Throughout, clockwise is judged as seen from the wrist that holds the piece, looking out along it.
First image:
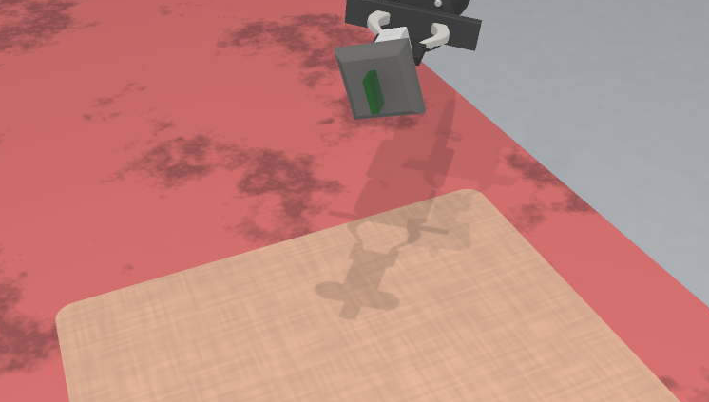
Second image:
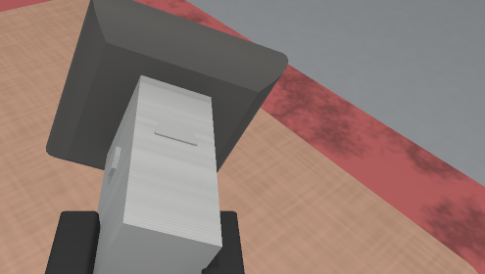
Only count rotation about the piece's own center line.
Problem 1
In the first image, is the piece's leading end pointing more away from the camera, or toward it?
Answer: Toward
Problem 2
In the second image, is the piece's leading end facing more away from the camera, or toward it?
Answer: Away
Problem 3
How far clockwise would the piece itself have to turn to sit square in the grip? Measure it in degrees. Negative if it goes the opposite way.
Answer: -21
